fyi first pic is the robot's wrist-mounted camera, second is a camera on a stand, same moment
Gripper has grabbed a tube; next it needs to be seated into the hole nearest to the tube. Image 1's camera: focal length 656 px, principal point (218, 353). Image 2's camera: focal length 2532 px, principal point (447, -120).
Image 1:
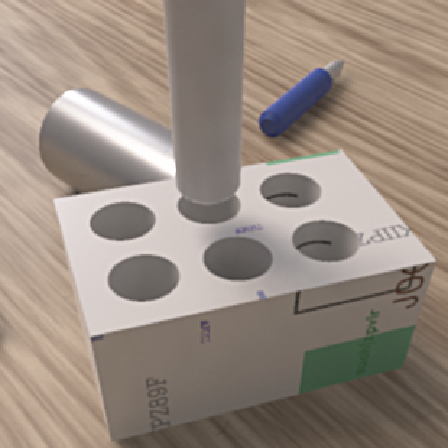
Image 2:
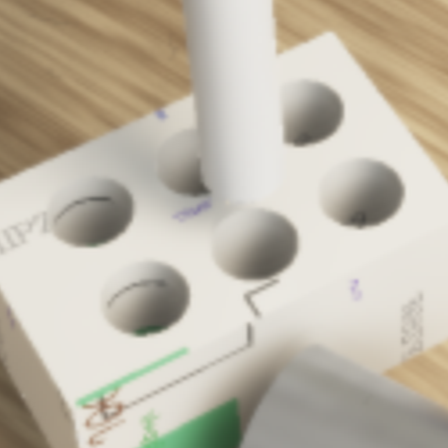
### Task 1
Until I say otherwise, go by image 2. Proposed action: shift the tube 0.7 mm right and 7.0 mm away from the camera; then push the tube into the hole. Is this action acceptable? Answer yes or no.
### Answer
No. That move goes the wrong way. Tilt the tube's back end 6° toward the camera, pivoting on its lower end. Move the tube 0.7 mm right and 7.0 mm toward the camera. Then guide it straight in.
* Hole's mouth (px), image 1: (209, 204)
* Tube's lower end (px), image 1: (208, 185)
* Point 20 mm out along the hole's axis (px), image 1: (208, 124)
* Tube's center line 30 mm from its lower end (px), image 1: (205, 49)
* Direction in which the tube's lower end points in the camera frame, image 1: [0.00, 0.60, 0.80]
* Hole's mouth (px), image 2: (254, 244)
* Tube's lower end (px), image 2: (244, 175)
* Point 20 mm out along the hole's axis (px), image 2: (248, 171)
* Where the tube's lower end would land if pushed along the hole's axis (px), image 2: (247, 211)
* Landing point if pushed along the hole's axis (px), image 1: (208, 222)

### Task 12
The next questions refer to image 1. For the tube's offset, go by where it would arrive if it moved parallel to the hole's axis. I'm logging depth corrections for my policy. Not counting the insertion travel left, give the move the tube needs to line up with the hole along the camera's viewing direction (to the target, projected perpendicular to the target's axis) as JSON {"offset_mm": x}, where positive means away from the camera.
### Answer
{"offset_mm": 7.0}

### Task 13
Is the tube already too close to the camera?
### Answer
Yes
